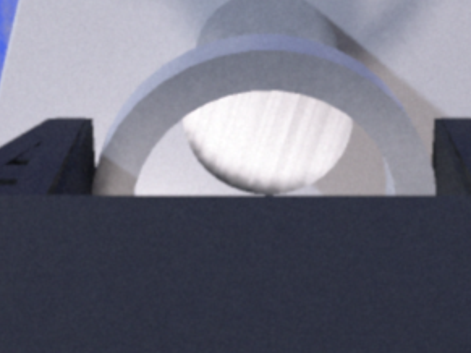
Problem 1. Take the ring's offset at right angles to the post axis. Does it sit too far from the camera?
Yes.
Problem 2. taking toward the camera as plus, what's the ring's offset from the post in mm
-5 mm
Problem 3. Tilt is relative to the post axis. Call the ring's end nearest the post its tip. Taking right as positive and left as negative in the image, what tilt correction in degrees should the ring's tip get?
3.5°
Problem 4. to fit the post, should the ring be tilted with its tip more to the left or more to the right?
right
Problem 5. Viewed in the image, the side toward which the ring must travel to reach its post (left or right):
Right
